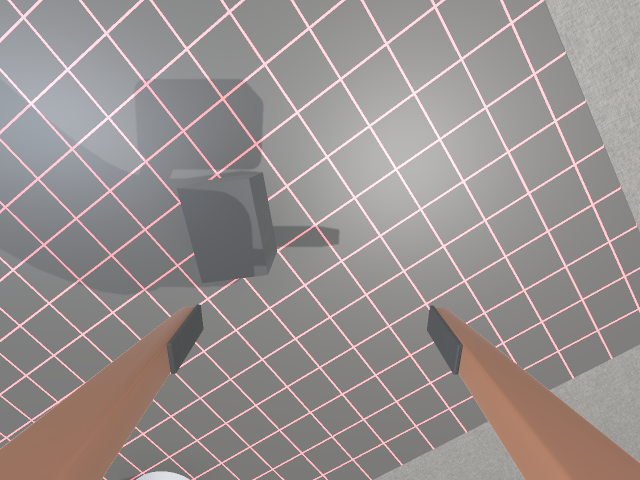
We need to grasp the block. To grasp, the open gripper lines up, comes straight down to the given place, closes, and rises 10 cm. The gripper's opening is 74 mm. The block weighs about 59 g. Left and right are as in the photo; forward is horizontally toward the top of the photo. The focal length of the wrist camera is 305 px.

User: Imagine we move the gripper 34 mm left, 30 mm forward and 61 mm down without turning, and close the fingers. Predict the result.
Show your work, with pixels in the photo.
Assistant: Open fingertips: (170, 196) and (322, 198)
Their height above the table: 35 mm
Way in: clear.
The fingers overlap it by 4 mm from their tips.
Width at the pads: 35 mm
Once gripped, the pads press on it about 5° from head-on.
Weight: about 59 g
Center of mass: (234, 224), 18 mm horizontally from the middle of where it's gripped
The pads can hold that.
Answer: It's held firmly, and lifts cleanly.
